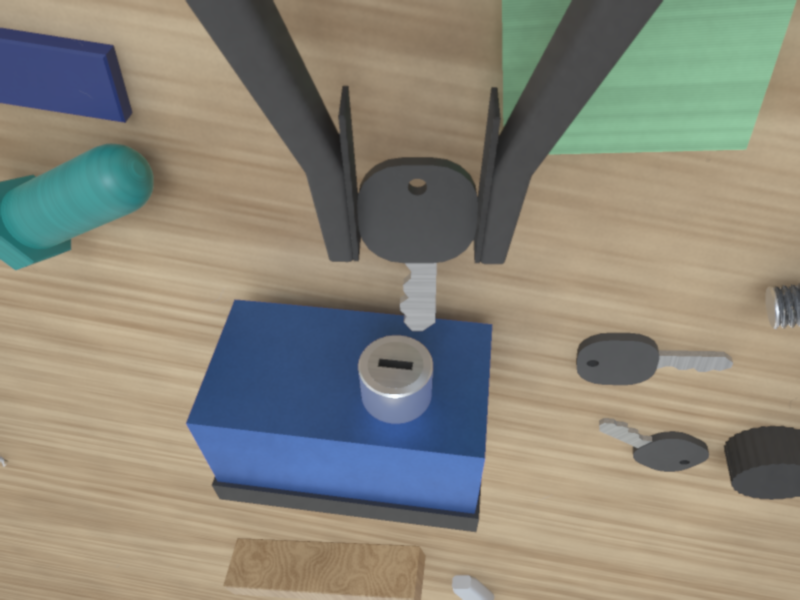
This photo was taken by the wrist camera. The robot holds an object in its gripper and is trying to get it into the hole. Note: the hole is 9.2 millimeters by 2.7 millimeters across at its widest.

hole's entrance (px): (395, 364)
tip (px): (417, 327)
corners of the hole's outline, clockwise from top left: (379, 358), (413, 361), (412, 370), (377, 366)
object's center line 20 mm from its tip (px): (417, 266)
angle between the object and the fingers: 11°
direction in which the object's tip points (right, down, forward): [0.02, 0.73, 0.69]
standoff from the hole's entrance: 10.8 mm
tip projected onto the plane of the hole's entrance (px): (417, 352)
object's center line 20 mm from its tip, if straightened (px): (418, 274)

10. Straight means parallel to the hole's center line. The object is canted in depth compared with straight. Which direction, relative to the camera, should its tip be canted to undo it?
Away from the camera

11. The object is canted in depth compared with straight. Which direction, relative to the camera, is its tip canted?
Toward the camera

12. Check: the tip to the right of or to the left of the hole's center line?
right

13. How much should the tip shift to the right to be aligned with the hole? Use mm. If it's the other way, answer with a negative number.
-5.8

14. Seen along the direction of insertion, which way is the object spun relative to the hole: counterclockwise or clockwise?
It's spun counterclockwise.

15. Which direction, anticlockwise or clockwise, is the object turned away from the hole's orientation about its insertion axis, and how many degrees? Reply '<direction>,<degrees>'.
anticlockwise,6

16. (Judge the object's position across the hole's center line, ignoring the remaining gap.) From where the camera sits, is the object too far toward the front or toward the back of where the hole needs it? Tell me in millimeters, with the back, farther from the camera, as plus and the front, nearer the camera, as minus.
+3.9 mm

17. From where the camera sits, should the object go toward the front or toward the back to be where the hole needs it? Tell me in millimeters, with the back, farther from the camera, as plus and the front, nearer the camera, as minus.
-3.9 mm
